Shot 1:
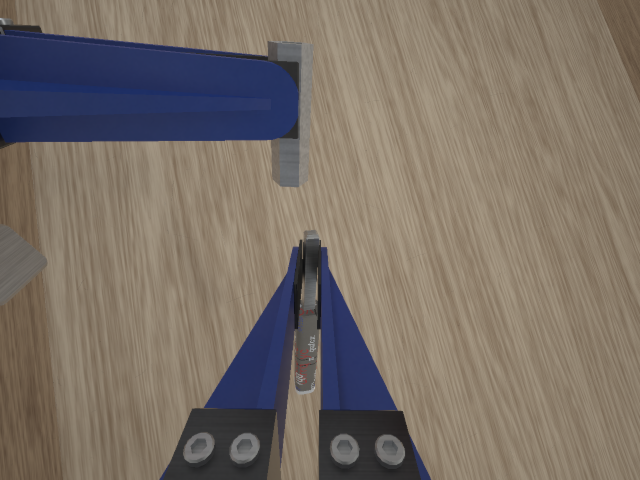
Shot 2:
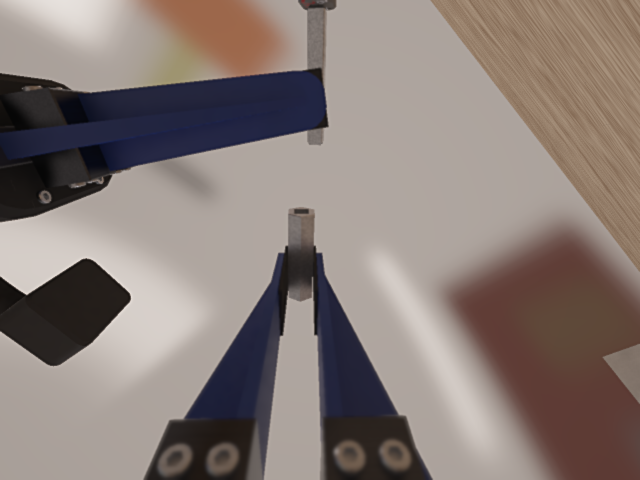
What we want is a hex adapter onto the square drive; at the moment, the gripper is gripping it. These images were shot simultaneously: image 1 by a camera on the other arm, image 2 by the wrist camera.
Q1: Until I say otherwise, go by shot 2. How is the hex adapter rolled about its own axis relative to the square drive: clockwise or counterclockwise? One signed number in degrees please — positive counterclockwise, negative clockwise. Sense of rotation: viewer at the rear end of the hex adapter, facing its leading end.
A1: -11
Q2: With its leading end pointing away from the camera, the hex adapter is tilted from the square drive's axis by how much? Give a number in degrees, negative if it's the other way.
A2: 0
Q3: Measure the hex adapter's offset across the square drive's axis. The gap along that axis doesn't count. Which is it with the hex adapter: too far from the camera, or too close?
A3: Too close to the camera, 9.3 mm.
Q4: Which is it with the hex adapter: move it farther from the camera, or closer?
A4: Move it farther from the camera, 9.3 mm.
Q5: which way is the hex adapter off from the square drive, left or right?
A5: left
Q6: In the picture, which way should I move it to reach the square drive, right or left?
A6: right
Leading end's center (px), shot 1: (290, 180)
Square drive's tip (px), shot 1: (311, 232)
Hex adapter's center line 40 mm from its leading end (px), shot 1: (290, 58)
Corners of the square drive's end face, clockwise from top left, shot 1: (304, 229), (316, 228), (318, 235), (307, 236)
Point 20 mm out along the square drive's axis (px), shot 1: (313, 192)
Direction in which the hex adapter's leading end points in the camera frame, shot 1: [-0.06, 0.81, 0.58]
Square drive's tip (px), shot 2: (315, 144)
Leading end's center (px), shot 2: (301, 211)
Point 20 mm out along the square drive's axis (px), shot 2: (315, 189)
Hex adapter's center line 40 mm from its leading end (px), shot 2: (300, 287)
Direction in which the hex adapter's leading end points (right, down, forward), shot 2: [0.04, -0.90, -0.42]
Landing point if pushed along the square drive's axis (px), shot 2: (301, 147)
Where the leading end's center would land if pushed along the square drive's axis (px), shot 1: (290, 239)
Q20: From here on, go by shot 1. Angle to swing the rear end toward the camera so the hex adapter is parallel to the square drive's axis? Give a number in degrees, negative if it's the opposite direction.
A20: -1
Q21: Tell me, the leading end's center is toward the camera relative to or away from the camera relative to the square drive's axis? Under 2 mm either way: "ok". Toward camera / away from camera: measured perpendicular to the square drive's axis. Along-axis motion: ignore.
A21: Toward
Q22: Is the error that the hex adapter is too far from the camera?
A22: No
